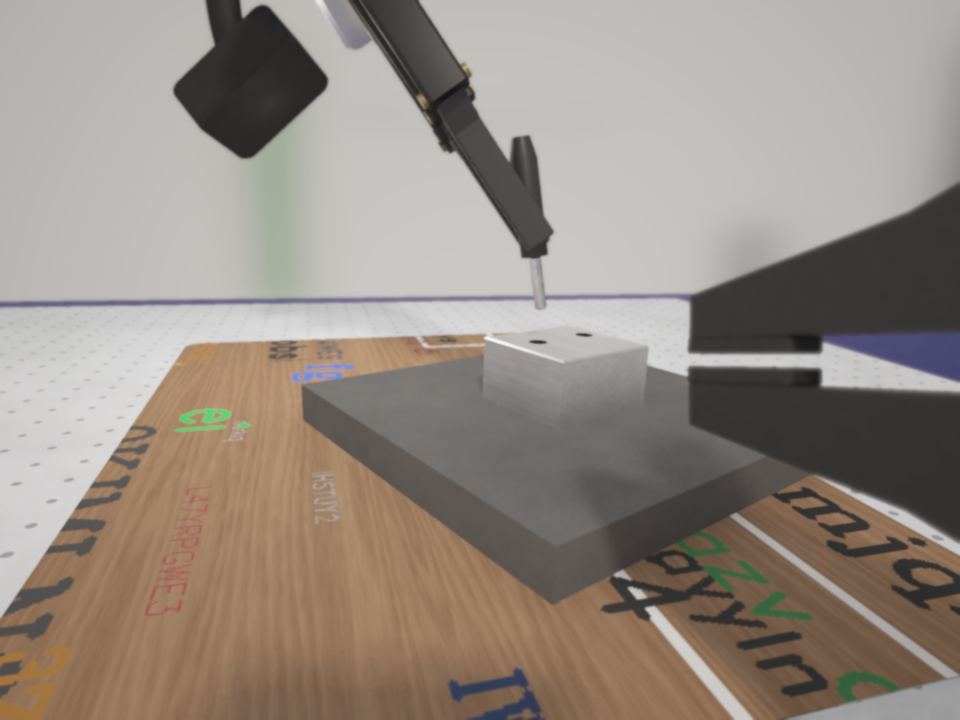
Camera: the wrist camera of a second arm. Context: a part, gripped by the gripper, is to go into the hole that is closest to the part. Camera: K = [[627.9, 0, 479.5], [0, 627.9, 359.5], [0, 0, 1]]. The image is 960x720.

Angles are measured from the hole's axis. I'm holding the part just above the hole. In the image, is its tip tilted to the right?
Yes
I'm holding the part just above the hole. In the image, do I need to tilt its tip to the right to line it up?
No
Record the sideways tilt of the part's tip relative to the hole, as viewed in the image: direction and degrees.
Right, 10°
